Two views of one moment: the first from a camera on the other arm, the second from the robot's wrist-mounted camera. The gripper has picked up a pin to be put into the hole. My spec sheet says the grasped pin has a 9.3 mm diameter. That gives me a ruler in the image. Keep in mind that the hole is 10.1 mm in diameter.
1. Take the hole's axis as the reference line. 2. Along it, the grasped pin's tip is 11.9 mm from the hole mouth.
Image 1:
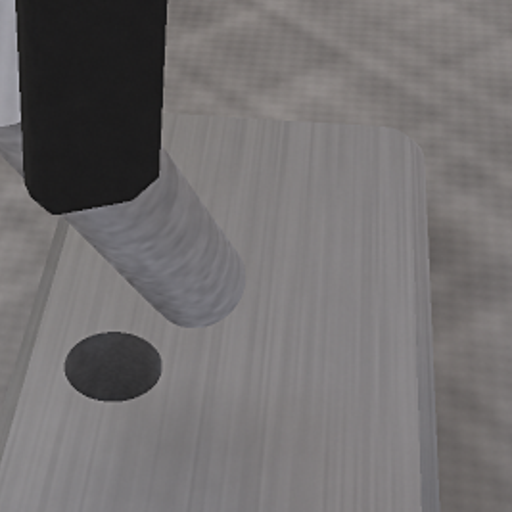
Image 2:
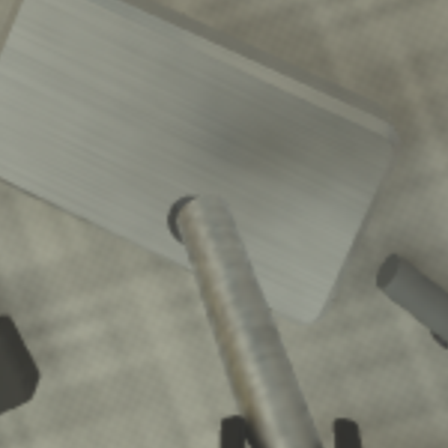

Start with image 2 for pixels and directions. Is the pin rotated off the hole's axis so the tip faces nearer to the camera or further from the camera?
nearer
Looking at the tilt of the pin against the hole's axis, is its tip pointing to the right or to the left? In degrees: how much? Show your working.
Tip at [202, 214]
30 mm back along its center line: [268, 398]
If it were straight, that would be at [187, 330]
The difference has a component of 93.0 px to the right
At about 7.36 px/mm, that's 93.0 / 7.36 = 12.6 mm
Its tail end leans asin(12.6 / 30) = 25° that way, so its tip points to the left
=> 25 degrees left
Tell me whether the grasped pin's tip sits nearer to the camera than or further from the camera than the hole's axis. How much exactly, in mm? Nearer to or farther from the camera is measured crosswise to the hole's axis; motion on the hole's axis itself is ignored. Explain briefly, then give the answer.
Image 2: tip at [202, 214], hole at [193, 221]
Image 1: tip at [197, 281], hole at [113, 365]
Let g be the gap along the axis, d the offset away from image 2's camera, and s the offset to the right in image 2
s ≈ 1.3 mm
In image 2 it looks -1.4 mm out along the axis: 0.48 g + 0.88 d - 0.01 s = -1.4
In image 1 it looks 7.9 mm out along the axis: 0.7 g - 0.07 d - 0.71 s = 7.9
Solving: g = 11.8 mm, d = -8.0 mm
=> 8.0 mm nearer
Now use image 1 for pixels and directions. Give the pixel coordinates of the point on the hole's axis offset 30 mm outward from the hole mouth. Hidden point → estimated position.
[107, 120]
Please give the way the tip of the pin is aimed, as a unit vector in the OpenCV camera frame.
[0.39, 0.28, 0.87]
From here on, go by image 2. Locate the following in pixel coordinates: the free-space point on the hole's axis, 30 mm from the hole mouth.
[178, 327]
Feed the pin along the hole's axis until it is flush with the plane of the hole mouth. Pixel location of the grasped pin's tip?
[206, 181]
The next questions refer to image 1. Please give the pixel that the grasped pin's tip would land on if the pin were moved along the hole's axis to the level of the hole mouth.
[193, 368]
